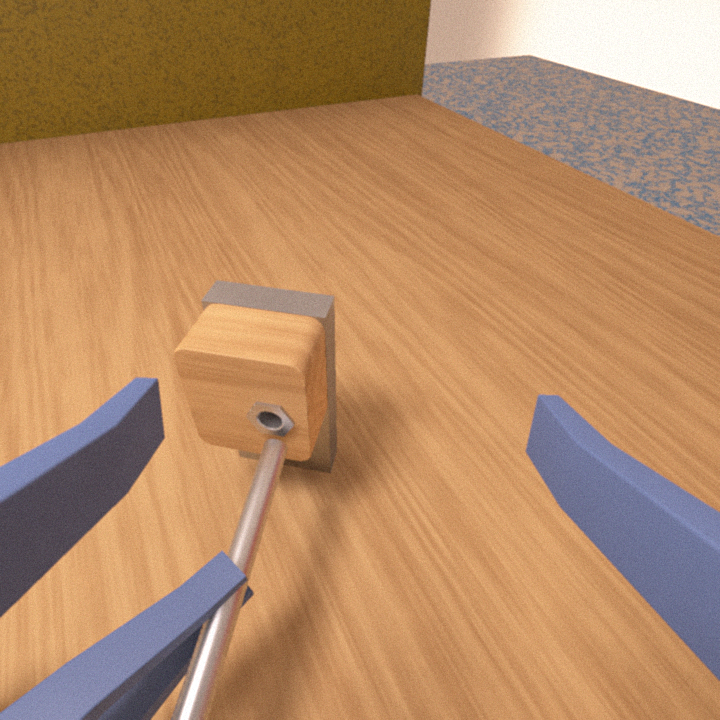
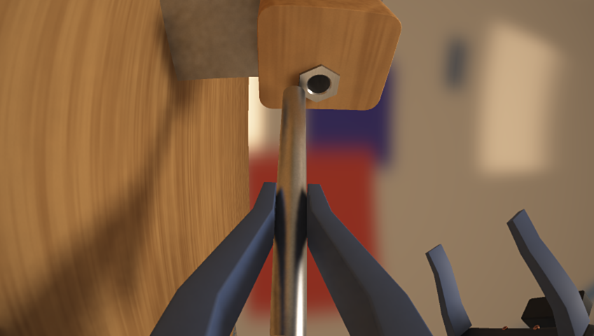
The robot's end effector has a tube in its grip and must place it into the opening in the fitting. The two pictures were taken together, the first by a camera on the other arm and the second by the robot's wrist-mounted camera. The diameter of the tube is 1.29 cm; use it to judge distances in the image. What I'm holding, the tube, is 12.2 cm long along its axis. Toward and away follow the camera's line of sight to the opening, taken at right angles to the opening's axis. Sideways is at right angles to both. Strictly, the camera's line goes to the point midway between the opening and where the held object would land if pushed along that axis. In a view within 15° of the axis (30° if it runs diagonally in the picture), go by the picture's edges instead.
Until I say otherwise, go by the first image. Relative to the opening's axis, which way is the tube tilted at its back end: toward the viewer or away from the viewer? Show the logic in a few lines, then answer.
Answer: If it were straight, the tube would be seen about 56° from end-on
It's seen about 60° from end-on
Its back end leans 60 - 56 = 4° away from the viewer, so its leading end points toward the viewer
=> Away
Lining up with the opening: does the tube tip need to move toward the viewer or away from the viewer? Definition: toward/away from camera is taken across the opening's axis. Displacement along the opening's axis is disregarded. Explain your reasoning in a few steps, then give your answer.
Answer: The first image: leading end at (276, 445), opening at (269, 420)
The second image: leading end at (294, 94), opening at (318, 85)
Let g be the gap along the axis, d the offset away from the first image's camera, and s the offset to the right in the first image
s ≈ 8.2 mm
In the first image it looks 10.9 mm out along the axis: 0.81 g + 0.59 d - 0.01 s = 10.9
In the second image it looks 2.3 mm out along the axis: 0.6 g - 0.47 d + 0.65 s = 2.3
Solving: g = 4.6 mm, d = 12.3 mm
=> Toward
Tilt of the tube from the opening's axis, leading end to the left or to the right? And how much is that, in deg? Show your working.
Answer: Leading end at (276, 445)
50 mm back along its center line: (247, 536)
If it were straight, that would be at (241, 531)
The difference has a component of 7.5 px to the right
At about 2.17 px/mm, that's 7.5 / 2.17 = 3.5 mm
Its back end leans asin(3.5 / 50) = 4° that way, so its leading end points to the left
=> 4° left
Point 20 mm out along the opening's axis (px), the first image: (256, 451)
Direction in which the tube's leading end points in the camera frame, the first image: [0.15, -0.72, 0.68]
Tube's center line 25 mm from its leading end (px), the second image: (293, 126)
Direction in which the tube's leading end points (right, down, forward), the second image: [0.01, -0.83, 0.56]
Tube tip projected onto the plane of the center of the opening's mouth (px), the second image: (293, 89)
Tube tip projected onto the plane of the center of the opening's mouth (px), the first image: (278, 439)
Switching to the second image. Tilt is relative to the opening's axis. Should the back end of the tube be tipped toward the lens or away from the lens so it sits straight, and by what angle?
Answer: Toward the lens, 2°
